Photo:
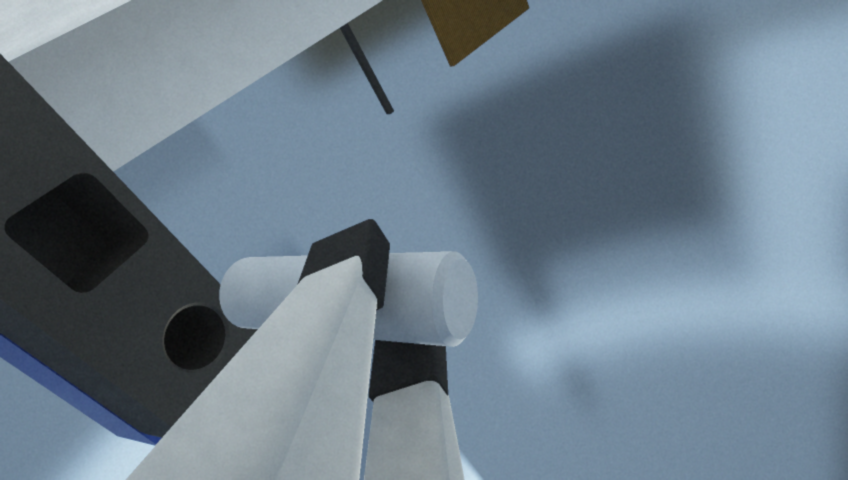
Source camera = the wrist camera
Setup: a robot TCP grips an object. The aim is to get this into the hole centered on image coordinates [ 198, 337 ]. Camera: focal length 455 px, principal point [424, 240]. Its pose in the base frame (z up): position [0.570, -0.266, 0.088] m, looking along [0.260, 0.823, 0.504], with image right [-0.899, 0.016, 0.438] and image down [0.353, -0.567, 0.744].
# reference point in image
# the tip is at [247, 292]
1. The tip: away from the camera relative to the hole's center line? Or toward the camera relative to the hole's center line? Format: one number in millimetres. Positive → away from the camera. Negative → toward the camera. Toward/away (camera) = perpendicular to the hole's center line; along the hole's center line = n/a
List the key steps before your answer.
Tip at [247, 292], hole at [198, 337]
Gap along the axis ≈ 56.1 mm
Pushed straight in, it lands at [157, 300]
Its miss has a component of 41.8 px toward the camera
Scale that way ≈ 2.5 px/mm
Offset = 41.8 / 2.5 = 16.7 mm
=> -16.7
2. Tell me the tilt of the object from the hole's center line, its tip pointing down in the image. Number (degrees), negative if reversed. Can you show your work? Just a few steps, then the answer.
Tip at [247, 292]
50 mm back along its center line: [372, 296]
If it were straight, that would be at [365, 281]
The difference has a component of 14.4 px down in the image
At about 3.81 px/mm, that's 14.4 / 3.81 = 3.8 mm
Its tail end leans asin(3.8 / 50) = 4° that way, so its tip points up in the image
=> -4
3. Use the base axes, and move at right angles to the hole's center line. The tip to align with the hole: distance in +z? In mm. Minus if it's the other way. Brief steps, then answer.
Move down in the image ≈ 15.2 mm, along [0.27, -0.68, 0.68]
Move away from the camera ≈ 16.7 mm, along [-0.25, 0.63, 0.73]
z: 15.2 × 0.68 + 16.7 × 0.73 = 22.5 mm
=> +22.5
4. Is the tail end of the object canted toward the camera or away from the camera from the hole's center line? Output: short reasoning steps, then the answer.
If it were straight, the object would be seen about 35° from end-on
It's seen about 38° from end-on
Its tail end leans 38 - 35 = 3° away from the camera, so its tip points toward the camera
=> Away
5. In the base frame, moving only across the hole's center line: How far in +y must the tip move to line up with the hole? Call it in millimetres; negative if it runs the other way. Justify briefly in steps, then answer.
Move down in the image ≈ 15.2 mm, along [0.27, -0.68, 0.68]
Move away from the camera ≈ 16.7 mm, along [-0.25, 0.63, 0.73]
y: 15.2 × -0.68 + 16.7 × 0.63 = 0.2 mm
=> +0.2
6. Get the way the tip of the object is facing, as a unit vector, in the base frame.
[0.92, 0.38, -0.09]
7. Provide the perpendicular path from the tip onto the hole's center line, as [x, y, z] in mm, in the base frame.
[-0.1, 0.2, 22.6]
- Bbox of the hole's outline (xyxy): [166, 305, 226, 369]
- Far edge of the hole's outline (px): [226, 334]
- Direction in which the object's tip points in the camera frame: [-0.86, 0.04, 0.50]
